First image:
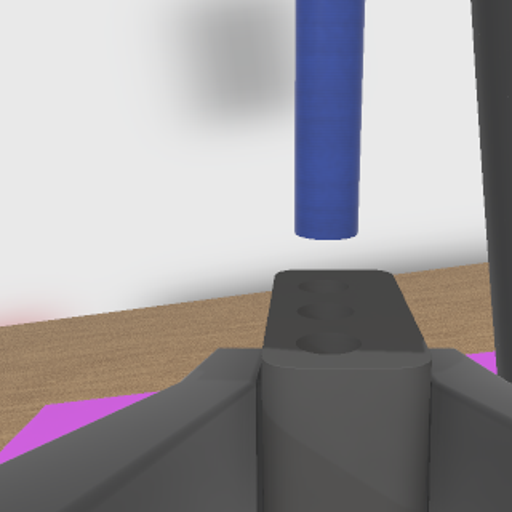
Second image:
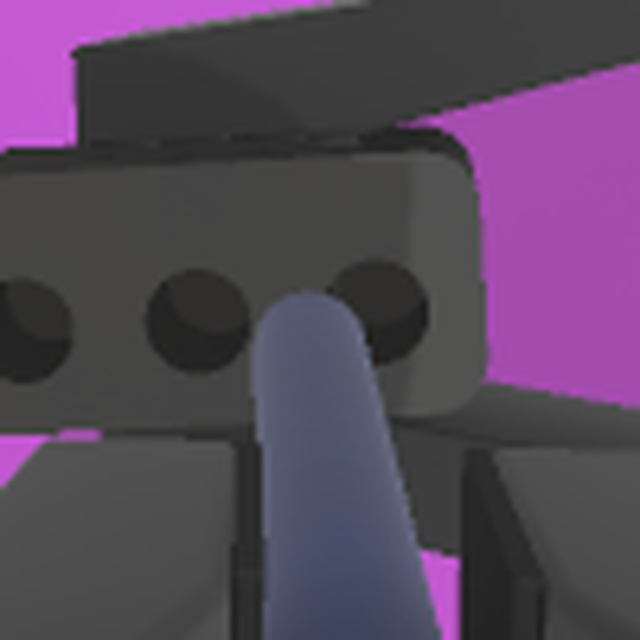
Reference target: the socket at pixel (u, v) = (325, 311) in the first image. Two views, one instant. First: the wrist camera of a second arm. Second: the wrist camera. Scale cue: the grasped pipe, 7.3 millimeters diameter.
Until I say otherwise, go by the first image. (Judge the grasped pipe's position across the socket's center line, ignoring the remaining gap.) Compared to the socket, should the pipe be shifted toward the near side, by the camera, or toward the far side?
Toward the far side, 8.3 mm.
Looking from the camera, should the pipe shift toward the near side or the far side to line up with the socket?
Far side
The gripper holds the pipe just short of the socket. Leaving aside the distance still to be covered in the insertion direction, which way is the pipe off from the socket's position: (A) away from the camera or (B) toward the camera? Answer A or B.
B
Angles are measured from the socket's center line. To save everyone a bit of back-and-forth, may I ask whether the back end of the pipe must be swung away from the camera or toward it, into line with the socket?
Away
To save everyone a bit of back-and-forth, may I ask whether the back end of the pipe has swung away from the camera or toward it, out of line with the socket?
Toward
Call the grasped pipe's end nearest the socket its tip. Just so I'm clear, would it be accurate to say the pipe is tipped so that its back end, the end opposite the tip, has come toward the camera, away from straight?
Yes
